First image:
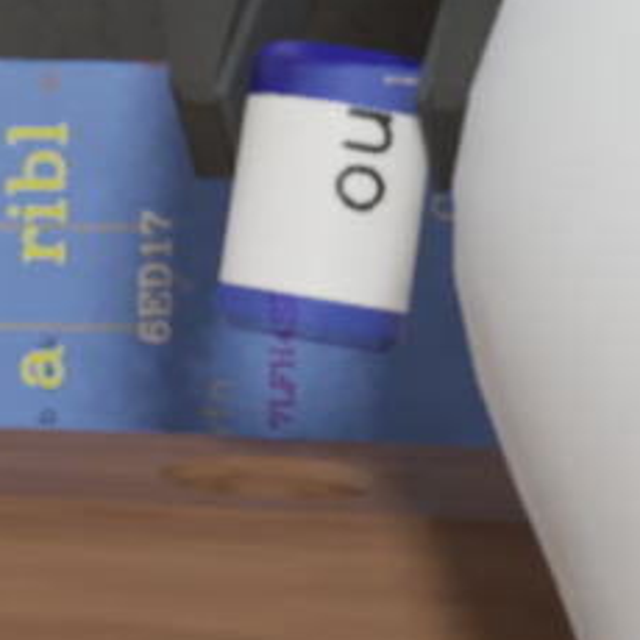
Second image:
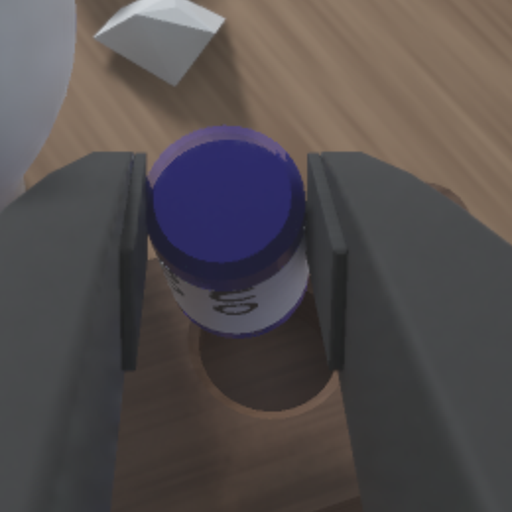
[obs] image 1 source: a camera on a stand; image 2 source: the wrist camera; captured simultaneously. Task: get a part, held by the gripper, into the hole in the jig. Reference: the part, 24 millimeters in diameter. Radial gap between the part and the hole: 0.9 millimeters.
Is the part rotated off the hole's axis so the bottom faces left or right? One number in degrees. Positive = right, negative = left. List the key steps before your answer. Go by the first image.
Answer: Bottom at x=306, y=339
30 mm back along its center line: x=339, y=111
If it were straight, that would be at x=309, y=108
The difference has a component of 31.2 px right
At about 7.78 px/mm, that's 31.2 / 7.78 = 4.0 mm
Its tail end leans asin(4.0 / 30) = 8° that way, so its bottom points left
Final answer: -8

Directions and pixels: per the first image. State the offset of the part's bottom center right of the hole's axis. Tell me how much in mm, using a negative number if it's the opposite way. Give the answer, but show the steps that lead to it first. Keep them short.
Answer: Bottom at x=306, y=339, hole at x=271, y=477
Gap along the axis ≈ 19.0 mm
Pushed straight in, it lands at x=305, y=486
Its miss has a component of 34.1 px right
Scale that way ≈ 7.76 px/mm
Offset = 34.1 / 7.76 = 4.4 mm
Final answer: 4.4

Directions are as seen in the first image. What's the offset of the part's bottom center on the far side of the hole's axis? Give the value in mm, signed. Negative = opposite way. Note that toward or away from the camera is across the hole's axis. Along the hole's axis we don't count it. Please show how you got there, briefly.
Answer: The first image: bottom at x=306, y=339, hole at x=271, y=477
The second image: bottom at x=239, y=272, hole at x=269, y=338
Let g be the gap along the axis, d the offset away from the first image's camera, and s the offset to the right in the first image
s ≈ 4.4 mm
In the first image it looks 17.7 mm out along the axis: 0.98 g + 0.18 d = 17.7
In the second image it looks 10.4 mm out along the axis: 0.38 g - 0.84 d - 0.39 s = 10.4
Solving: g = 19.1 mm, d = -5.8 mm
Final answer: -5.8

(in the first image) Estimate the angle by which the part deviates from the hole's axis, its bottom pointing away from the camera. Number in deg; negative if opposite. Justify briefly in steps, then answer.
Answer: If it were straight, the part would be seen about 83° from end-on
It's seen about 89° from end-on
Its tail end leans 89 - 83 = 6° away from the camera, so its bottom points towards the camera
Final answer: -6
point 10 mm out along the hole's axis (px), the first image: x=272, y=401
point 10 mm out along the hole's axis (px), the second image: x=272, y=317
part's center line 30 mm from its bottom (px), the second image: x=226, y=213
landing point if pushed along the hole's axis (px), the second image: x=236, y=316

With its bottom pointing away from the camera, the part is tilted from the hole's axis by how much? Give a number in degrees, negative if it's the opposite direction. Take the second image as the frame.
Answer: 9

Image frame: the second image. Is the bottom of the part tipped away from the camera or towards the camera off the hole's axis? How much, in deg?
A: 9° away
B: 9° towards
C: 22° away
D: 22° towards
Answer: A

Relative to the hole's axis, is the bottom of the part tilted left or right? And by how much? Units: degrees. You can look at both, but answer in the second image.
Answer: right, 5°
